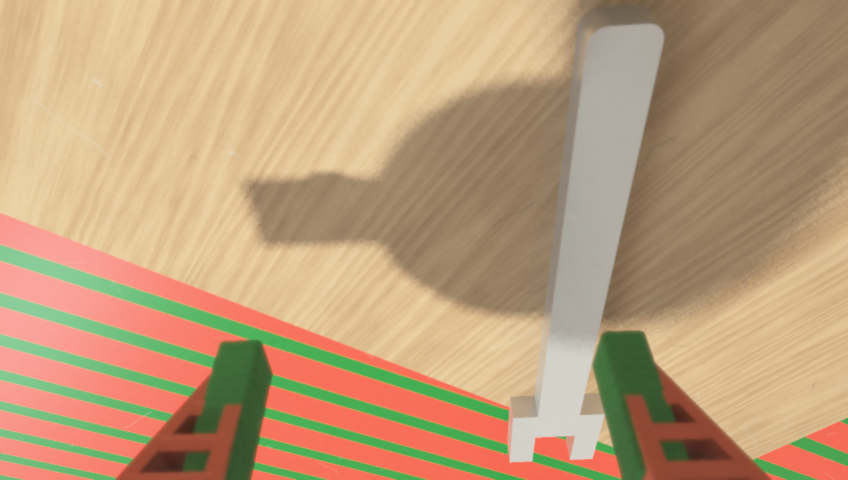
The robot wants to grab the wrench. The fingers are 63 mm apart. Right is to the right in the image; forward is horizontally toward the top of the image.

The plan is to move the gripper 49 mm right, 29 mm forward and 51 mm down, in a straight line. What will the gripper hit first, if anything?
Nothing

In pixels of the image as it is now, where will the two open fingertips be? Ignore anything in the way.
(505, 88) and (789, 80)

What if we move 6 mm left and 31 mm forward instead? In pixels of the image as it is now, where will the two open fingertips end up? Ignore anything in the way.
(193, 238) and (597, 228)

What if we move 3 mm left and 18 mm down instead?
(269, 287) and (563, 280)

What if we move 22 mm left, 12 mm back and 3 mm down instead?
(174, 378) and (474, 371)

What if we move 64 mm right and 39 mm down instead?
(563, 220) and (826, 213)

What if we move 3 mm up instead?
(265, 369) and (599, 361)

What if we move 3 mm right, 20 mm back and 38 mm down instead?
(320, 279) and (560, 273)

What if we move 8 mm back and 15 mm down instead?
(288, 322) and (575, 315)
